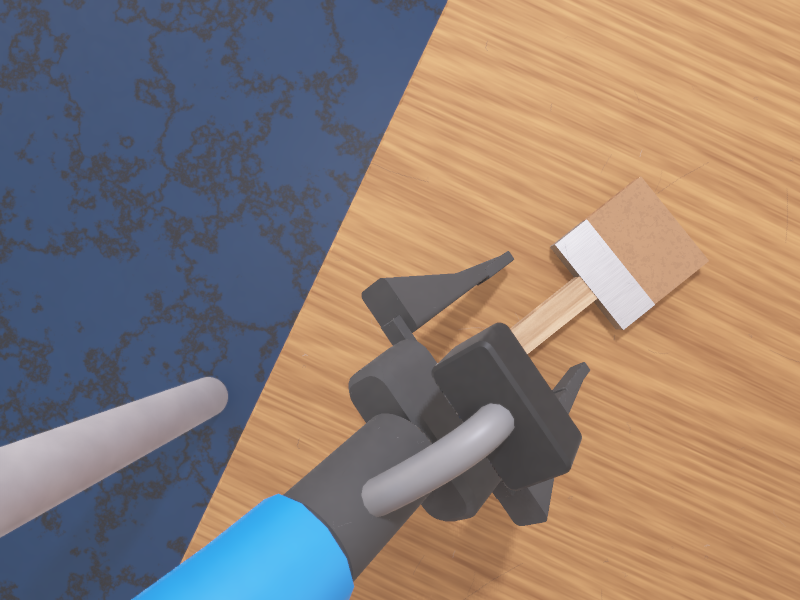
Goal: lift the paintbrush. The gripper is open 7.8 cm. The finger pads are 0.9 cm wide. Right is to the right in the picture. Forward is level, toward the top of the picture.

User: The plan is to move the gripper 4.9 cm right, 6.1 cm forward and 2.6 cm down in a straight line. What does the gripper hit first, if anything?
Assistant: The table
